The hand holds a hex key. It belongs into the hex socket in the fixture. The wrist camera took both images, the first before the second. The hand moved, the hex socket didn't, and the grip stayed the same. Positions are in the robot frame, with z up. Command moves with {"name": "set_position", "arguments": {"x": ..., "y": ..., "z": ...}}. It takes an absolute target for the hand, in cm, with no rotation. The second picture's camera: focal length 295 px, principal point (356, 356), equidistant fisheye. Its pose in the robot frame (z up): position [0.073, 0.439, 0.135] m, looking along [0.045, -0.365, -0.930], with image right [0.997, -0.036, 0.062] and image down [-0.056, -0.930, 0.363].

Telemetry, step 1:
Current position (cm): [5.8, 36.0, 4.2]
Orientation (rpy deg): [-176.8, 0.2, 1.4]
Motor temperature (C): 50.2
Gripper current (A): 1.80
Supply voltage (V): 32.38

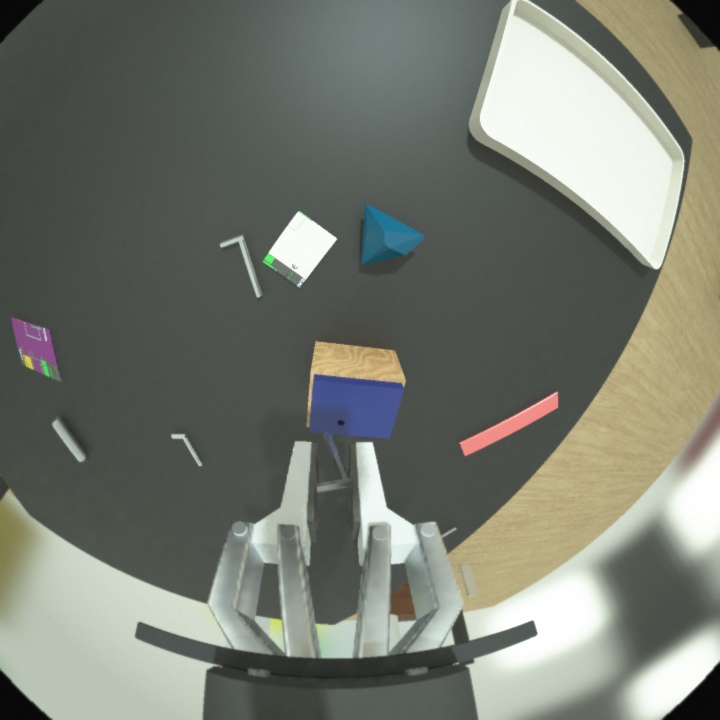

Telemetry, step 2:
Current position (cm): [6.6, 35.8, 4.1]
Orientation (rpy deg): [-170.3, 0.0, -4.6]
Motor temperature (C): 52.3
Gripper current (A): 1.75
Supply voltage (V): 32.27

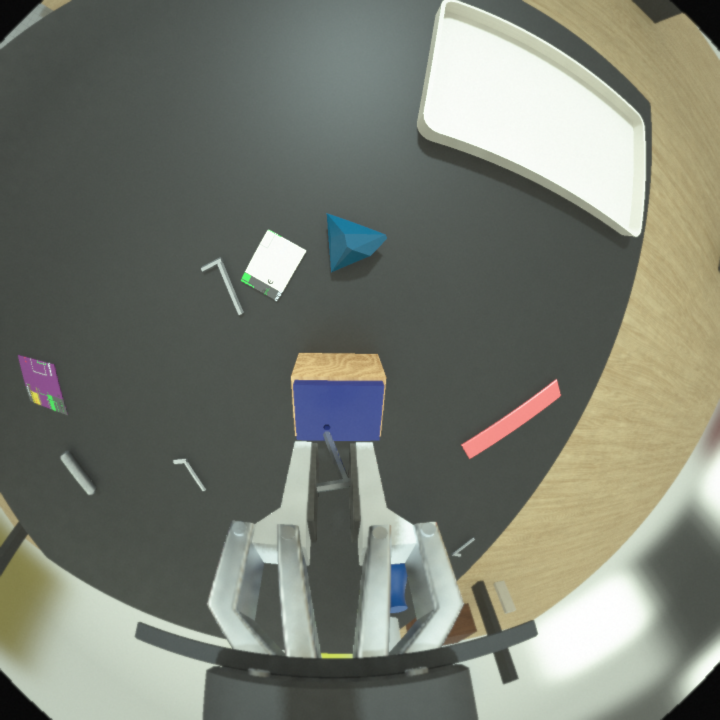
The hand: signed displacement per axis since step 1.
[0.8, -0.2, -0.1]
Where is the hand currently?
[6.6, 35.8, 4.1]
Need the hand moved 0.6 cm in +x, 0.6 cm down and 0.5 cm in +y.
{"name": "set_position", "arguments": {"x": 7.2, "y": 36.3, "z": 3.5}}
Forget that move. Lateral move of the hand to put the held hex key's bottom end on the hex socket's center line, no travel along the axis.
{"name": "set_position", "arguments": {"x": 6.5, "y": 35.4, "z": 4.1}}
